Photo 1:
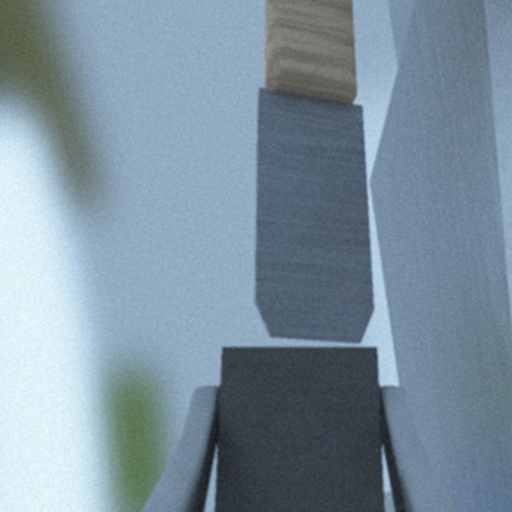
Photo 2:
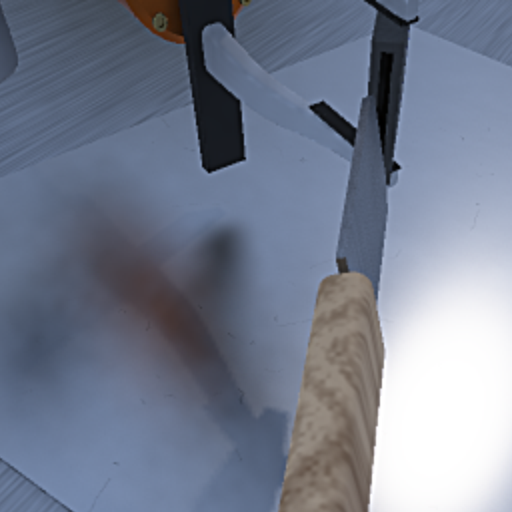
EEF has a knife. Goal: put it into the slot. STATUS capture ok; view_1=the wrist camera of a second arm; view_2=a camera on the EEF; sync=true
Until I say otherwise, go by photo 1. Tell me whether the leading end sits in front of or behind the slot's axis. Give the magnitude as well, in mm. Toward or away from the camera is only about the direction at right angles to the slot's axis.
0 mm

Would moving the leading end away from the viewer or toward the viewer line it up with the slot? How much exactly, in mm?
0 mm

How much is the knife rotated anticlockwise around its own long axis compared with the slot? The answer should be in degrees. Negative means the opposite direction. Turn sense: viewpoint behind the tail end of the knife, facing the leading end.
14

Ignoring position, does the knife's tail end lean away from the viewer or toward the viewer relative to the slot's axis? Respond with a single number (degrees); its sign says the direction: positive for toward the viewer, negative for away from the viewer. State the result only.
-1

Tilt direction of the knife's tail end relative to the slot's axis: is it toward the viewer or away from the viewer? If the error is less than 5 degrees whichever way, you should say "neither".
neither

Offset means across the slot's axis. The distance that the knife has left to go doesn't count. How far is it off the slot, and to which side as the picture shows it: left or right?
4 mm to the right

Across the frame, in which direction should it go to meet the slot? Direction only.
left

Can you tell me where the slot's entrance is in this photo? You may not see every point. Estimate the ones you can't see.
x=299, y=351

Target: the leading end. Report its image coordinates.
x=316, y=340

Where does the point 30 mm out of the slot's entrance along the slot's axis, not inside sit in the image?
x=299, y=227

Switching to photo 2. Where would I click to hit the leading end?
x=378, y=140

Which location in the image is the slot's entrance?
x=381, y=119

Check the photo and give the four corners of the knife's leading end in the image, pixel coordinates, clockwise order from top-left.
x=369, y=95, x=373, y=94, x=386, y=180, x=382, y=180

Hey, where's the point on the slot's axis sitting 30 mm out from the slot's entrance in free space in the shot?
x=369, y=192

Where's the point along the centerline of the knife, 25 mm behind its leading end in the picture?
x=370, y=200

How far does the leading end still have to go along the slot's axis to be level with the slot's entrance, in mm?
3 mm

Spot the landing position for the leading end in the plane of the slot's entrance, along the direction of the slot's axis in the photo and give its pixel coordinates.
x=379, y=134

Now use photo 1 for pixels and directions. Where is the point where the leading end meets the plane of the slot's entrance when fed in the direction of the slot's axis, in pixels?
x=316, y=351

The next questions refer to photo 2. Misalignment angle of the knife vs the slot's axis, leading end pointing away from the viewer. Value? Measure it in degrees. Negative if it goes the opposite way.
1

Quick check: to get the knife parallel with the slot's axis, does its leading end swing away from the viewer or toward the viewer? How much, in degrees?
1 degree toward
